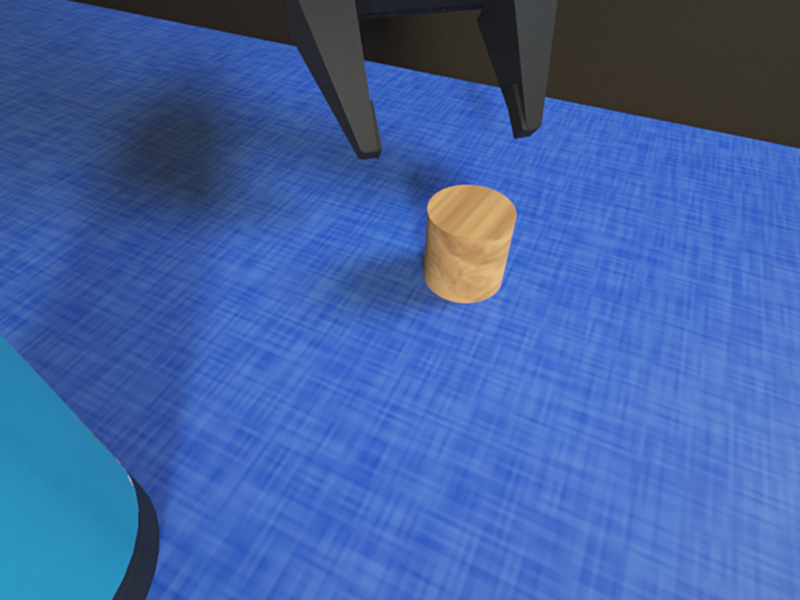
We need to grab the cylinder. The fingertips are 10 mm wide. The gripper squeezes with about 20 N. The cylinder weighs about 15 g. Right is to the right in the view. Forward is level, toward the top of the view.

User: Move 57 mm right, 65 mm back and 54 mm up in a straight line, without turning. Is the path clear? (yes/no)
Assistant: yes
